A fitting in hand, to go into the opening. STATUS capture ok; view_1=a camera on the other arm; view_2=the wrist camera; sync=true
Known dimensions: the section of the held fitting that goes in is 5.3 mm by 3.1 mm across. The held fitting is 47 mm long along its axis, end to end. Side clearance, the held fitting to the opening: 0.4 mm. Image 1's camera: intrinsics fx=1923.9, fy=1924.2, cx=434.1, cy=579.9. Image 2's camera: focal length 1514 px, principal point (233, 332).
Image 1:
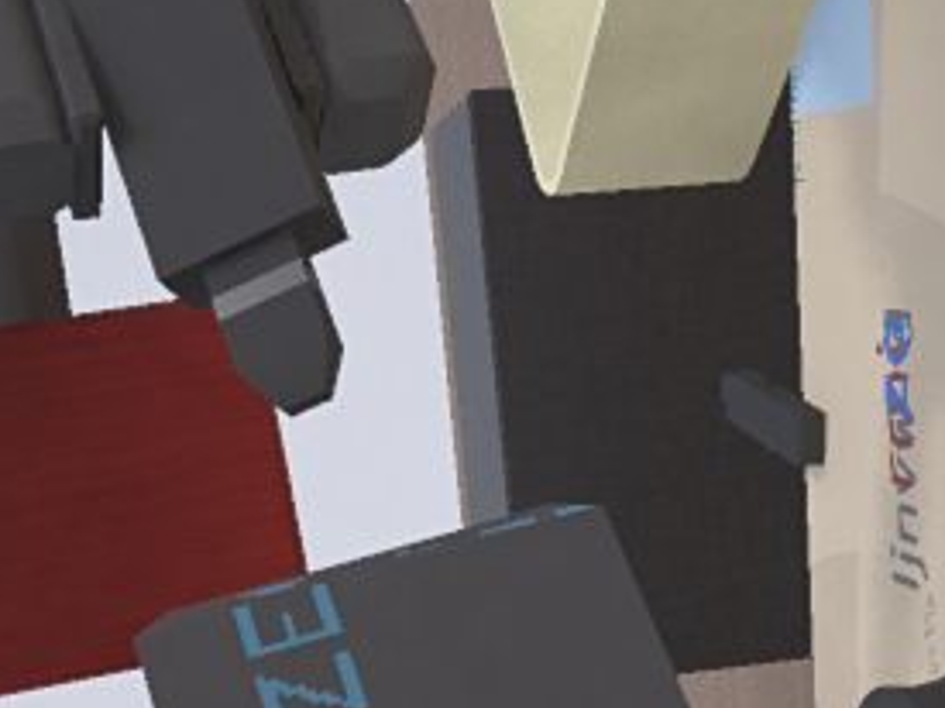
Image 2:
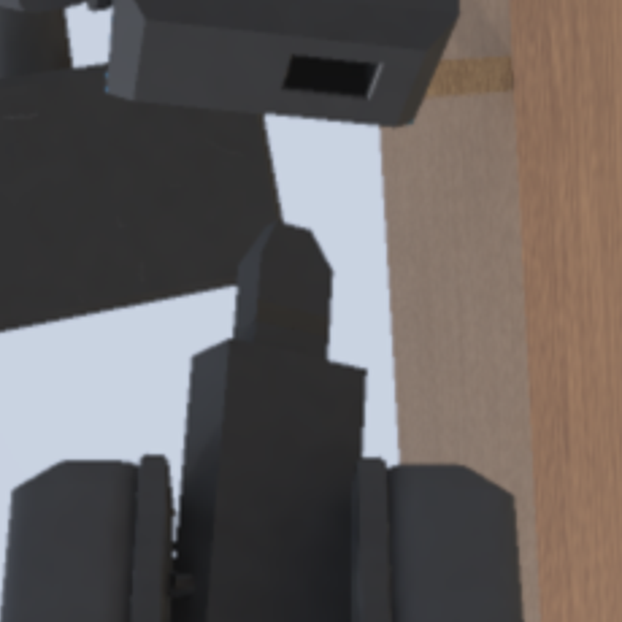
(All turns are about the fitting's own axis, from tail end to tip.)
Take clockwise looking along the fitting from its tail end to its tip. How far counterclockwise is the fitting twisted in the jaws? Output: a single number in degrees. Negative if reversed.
-28.6

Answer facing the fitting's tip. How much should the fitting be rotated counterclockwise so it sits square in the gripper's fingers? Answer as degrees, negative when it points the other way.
-28.6

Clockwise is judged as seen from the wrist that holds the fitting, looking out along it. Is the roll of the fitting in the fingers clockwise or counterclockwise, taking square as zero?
clockwise
